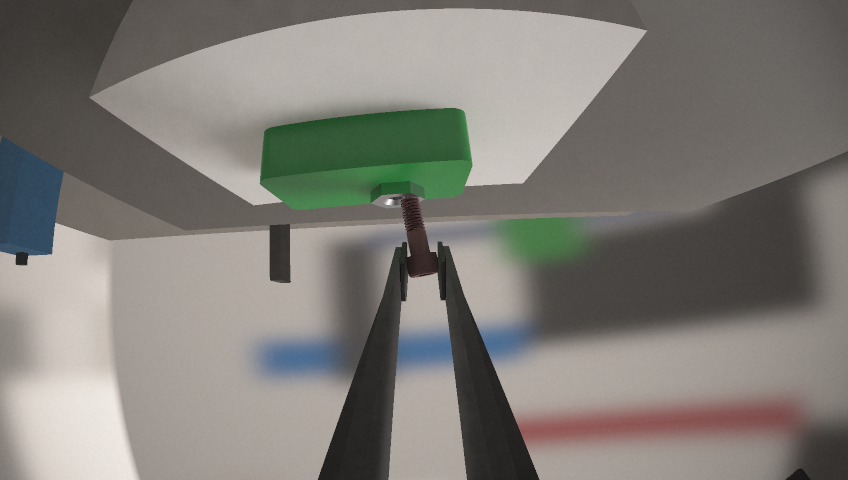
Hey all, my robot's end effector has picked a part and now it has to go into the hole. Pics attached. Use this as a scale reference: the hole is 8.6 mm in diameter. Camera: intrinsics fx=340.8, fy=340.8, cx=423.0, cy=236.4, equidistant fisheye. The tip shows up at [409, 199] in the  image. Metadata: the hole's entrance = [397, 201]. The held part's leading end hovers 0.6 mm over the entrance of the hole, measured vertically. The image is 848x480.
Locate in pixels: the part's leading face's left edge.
[400, 201]
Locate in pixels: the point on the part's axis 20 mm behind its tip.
[419, 247]
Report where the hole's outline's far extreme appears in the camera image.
[398, 204]
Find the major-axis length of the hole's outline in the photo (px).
21 px
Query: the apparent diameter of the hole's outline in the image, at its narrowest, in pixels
6 px
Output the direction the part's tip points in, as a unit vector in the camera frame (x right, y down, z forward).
[-0.20, -0.96, 0.20]
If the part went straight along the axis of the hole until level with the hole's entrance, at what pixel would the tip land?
[409, 198]
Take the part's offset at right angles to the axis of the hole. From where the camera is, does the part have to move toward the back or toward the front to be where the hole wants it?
back
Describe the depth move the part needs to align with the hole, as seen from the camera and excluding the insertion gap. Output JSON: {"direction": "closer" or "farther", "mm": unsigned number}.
{"direction": "farther", "mm": 3}
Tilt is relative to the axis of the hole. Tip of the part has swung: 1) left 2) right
1
